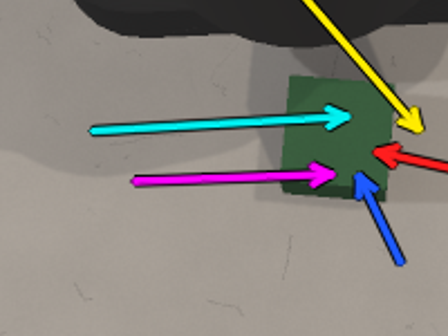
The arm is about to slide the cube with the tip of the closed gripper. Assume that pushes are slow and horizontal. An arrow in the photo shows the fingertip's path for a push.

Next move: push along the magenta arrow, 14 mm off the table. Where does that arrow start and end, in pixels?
From (135, 181) to (330, 174)

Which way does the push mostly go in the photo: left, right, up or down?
right

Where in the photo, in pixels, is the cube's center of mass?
(338, 139)

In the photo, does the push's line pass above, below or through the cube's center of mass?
Below it

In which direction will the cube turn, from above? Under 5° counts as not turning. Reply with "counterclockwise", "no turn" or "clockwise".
counterclockwise
